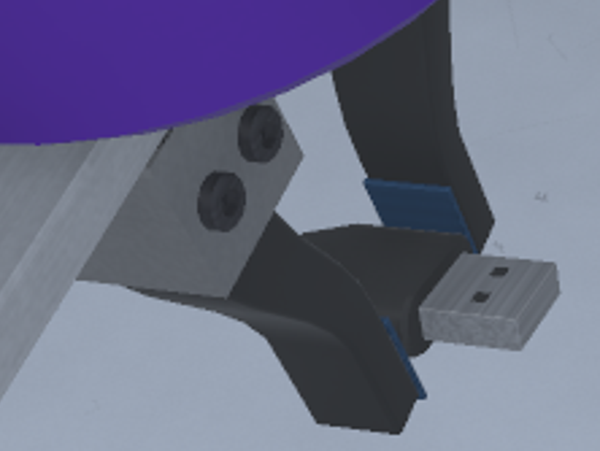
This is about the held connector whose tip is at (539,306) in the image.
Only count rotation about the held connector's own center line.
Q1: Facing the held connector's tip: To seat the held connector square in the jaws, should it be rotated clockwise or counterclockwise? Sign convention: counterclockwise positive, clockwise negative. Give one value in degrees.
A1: 19.0
